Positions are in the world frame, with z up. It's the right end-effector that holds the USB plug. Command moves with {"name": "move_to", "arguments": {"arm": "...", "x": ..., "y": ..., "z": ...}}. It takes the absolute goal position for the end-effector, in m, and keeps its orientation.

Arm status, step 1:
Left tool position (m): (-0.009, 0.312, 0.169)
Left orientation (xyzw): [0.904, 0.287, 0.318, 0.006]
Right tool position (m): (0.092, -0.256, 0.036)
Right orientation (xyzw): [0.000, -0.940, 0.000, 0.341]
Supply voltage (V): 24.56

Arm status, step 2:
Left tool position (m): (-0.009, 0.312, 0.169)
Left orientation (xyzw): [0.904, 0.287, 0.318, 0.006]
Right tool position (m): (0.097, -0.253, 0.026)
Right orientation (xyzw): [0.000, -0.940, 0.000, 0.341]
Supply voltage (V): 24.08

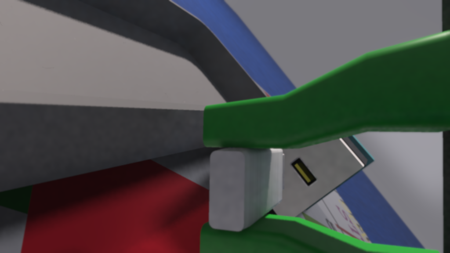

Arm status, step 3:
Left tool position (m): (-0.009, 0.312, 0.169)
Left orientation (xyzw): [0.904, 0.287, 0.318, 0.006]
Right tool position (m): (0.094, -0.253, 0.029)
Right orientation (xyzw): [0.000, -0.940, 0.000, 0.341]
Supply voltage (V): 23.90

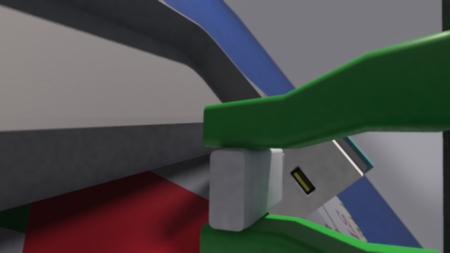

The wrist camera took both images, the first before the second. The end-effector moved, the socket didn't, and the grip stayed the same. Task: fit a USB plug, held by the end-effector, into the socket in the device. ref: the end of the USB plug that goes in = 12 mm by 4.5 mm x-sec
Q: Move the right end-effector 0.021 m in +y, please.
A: {"name": "move_to", "arguments": {"arm": "right", "x": 0.094, "y": -0.232, "z": 0.029}}
